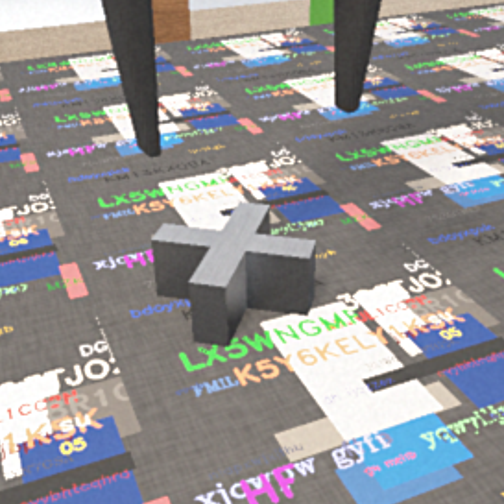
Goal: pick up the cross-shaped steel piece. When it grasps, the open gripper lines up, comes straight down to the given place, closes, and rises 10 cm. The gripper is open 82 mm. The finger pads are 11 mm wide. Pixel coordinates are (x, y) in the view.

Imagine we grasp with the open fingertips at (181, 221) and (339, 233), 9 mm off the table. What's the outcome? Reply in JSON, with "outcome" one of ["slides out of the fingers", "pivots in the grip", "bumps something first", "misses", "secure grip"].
{"outcome": "misses"}
